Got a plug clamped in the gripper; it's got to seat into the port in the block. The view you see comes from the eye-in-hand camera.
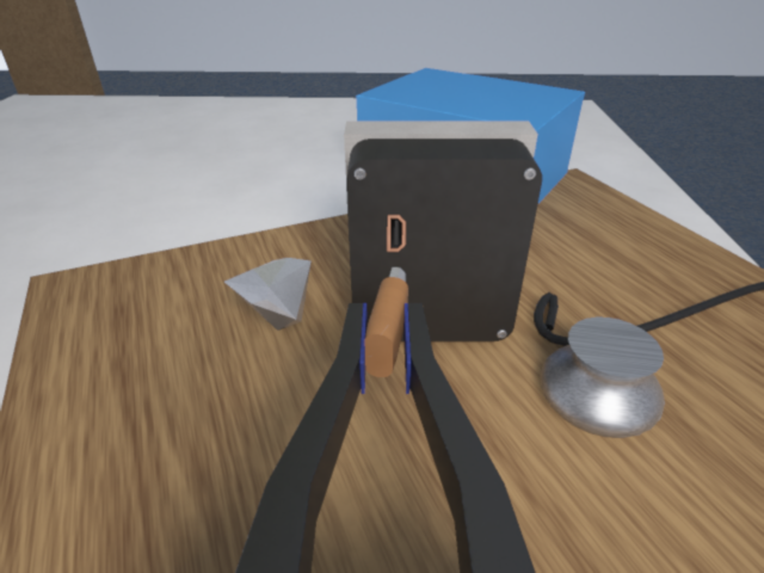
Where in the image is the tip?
[398, 283]
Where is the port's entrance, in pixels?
[396, 233]
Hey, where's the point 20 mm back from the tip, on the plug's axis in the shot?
[388, 319]
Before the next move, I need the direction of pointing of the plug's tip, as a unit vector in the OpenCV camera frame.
[0.18, -0.58, 0.79]
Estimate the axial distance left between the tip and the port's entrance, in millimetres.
35
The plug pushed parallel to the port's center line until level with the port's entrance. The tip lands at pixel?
[396, 233]
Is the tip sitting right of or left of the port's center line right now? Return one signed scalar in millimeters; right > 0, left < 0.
0
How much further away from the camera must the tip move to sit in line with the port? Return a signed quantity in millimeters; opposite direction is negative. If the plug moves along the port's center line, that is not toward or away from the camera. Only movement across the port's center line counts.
0
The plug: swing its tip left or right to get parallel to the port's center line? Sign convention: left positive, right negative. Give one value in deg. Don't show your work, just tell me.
+10
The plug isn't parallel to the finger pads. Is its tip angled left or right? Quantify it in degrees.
10 deg right
